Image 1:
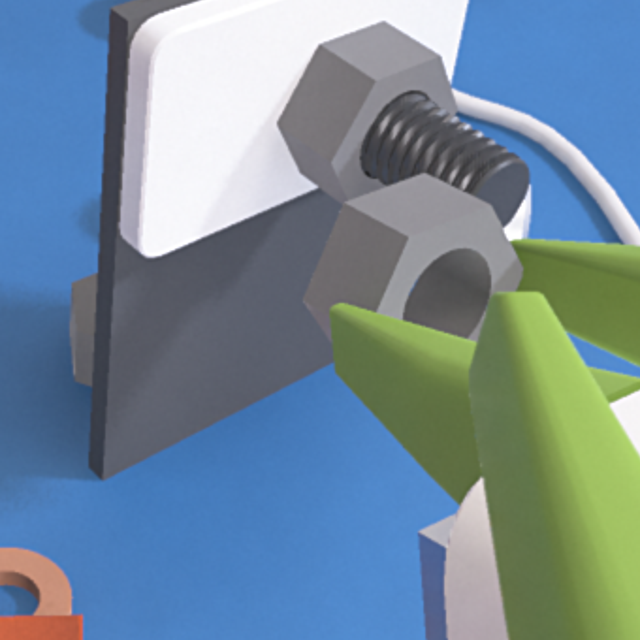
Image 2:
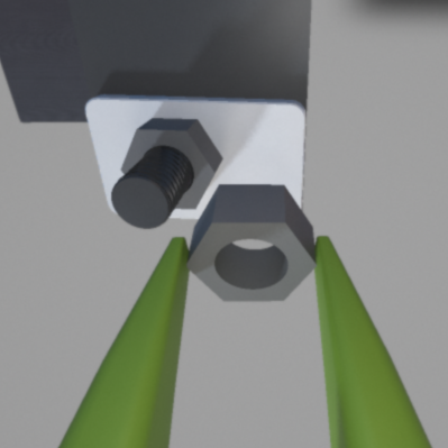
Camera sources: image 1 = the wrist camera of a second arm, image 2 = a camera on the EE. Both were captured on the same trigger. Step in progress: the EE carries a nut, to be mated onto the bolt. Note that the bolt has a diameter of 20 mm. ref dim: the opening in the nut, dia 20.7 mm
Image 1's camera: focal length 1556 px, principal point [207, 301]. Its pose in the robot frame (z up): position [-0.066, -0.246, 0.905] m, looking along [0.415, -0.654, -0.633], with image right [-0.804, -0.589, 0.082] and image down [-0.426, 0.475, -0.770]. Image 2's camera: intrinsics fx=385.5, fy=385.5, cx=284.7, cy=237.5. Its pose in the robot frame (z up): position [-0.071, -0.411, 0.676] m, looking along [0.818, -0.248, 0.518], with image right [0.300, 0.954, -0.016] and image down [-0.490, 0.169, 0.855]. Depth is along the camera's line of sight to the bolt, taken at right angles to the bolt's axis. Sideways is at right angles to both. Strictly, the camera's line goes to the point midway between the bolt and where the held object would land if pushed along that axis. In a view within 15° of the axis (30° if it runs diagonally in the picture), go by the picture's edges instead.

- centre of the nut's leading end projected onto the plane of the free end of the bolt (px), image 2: [255, 218]
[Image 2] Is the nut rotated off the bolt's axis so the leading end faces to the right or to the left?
left
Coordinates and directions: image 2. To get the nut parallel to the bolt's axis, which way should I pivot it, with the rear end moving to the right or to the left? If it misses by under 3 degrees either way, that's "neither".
left
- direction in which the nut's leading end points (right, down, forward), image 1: [-0.58, -0.39, 0.72]
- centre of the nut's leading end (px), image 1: [382, 267]
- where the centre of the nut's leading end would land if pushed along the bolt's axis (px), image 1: [363, 253]
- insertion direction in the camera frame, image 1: [-0.63, -0.53, 0.57]
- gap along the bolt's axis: 5.0 mm
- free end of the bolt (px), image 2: [140, 204]
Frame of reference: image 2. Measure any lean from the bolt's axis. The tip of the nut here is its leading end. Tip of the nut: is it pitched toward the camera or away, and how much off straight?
Toward, 8°
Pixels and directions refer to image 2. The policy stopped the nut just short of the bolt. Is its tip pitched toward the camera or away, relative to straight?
Its tip is pitched toward the camera.
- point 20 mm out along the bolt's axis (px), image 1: [576, 255]
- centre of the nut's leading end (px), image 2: [253, 226]
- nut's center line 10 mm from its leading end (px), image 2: [252, 248]
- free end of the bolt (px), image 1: [497, 203]
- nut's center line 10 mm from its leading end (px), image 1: [419, 288]
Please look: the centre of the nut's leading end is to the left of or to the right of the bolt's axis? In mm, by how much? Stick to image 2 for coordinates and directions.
34.3 mm right
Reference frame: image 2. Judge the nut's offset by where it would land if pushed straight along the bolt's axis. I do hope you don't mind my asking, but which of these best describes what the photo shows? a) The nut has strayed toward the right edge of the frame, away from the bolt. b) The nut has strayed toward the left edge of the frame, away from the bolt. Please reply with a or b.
a
